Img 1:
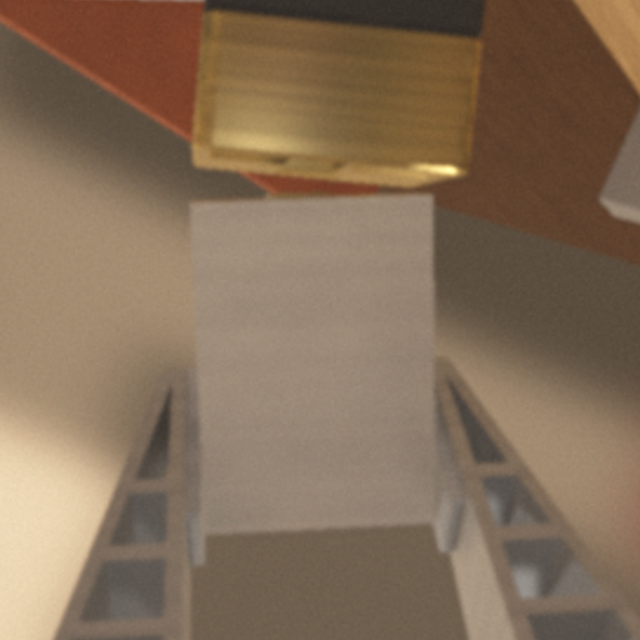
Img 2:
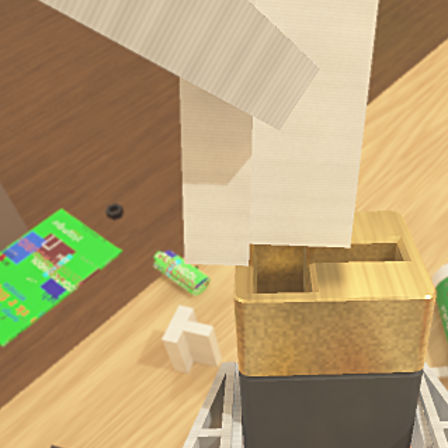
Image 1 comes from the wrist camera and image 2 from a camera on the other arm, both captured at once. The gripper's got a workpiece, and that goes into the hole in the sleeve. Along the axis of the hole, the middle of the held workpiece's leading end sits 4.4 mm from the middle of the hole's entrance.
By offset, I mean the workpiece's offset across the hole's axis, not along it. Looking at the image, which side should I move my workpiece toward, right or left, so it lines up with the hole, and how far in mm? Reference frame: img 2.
Right, 11 mm
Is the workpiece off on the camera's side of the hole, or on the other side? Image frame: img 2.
the camera's side
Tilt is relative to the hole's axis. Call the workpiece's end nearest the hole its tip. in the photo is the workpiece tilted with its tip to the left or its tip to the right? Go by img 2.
left
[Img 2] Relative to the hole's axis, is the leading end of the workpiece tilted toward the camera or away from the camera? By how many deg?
8 deg toward
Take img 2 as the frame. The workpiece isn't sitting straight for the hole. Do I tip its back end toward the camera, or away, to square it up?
Toward
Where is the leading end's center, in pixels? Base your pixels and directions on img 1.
[301, 195]
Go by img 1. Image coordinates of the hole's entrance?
[316, 169]
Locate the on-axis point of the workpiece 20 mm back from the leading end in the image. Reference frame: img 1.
[305, 344]
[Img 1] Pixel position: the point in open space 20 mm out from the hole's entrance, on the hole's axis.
[304, 308]
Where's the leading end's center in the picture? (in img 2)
[270, 237]
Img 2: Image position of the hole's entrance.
[327, 249]
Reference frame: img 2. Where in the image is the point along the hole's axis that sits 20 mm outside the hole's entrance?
[331, 148]
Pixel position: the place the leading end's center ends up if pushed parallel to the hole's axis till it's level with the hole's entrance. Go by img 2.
[271, 257]
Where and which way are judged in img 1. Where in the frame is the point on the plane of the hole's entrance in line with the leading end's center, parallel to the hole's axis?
[304, 162]
